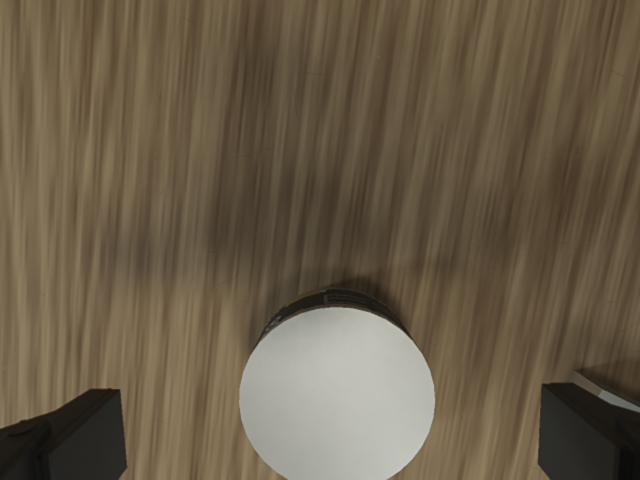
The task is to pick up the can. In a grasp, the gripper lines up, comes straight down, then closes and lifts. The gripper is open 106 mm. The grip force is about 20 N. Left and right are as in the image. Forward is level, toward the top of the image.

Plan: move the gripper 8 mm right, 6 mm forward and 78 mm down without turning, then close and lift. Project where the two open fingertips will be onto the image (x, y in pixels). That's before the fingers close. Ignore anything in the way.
(235, 311) and (456, 308)

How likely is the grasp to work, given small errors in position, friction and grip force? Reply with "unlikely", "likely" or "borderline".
borderline

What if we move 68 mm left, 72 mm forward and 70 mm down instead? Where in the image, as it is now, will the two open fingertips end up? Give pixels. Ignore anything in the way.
(54, 171) and (293, 166)

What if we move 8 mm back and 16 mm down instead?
(156, 420) and (504, 416)
